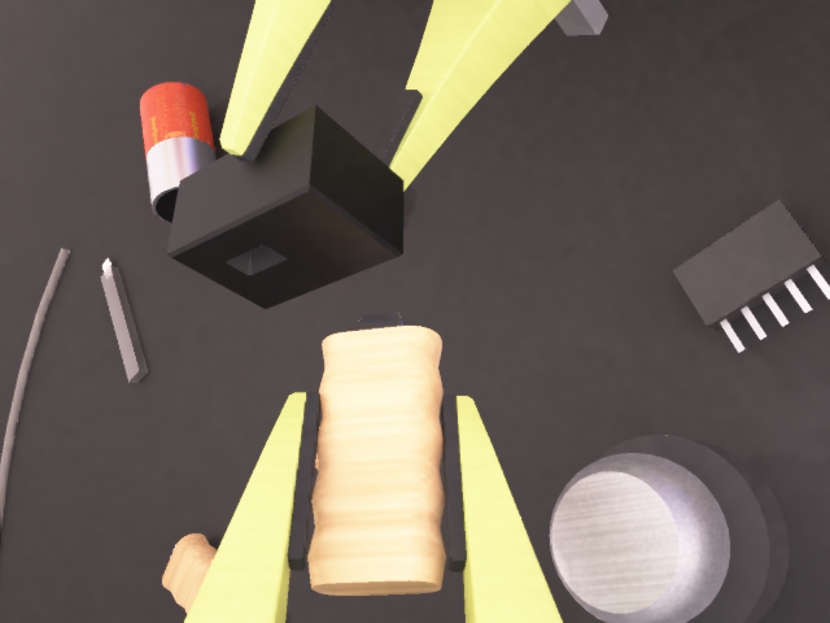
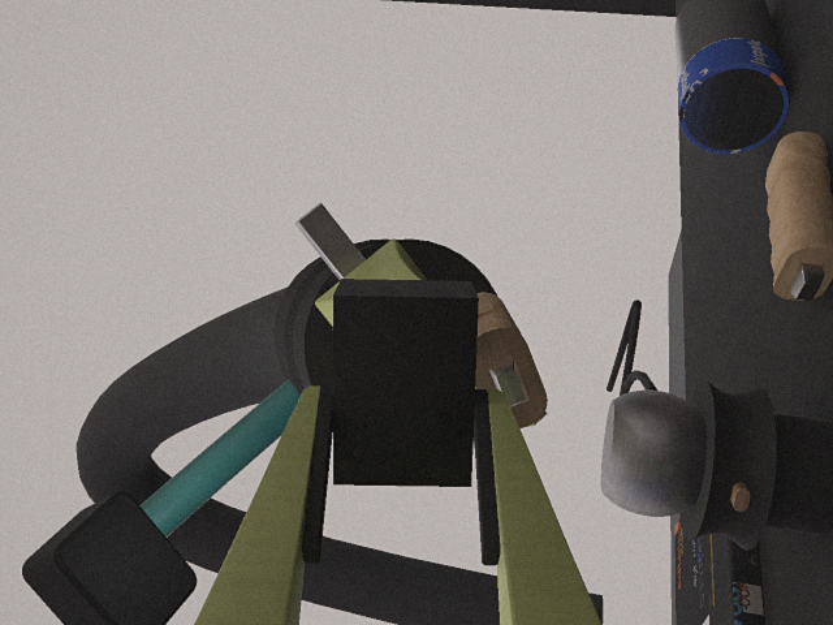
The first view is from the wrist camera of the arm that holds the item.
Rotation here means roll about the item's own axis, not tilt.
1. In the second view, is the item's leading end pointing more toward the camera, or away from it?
Toward

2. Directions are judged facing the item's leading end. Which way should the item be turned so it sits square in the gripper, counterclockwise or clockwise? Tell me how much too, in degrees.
15.3° counterclockwise

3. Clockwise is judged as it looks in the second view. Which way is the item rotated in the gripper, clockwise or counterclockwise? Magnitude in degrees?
15.3° clockwise
